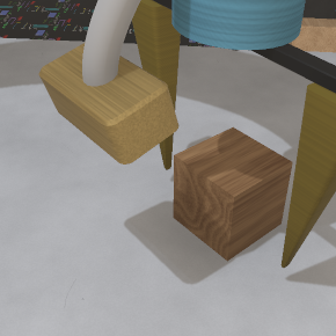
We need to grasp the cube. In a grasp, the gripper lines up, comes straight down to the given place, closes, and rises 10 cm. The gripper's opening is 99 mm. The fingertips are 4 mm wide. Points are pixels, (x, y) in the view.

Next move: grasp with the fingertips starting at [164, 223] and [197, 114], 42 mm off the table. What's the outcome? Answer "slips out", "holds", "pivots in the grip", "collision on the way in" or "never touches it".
slips out
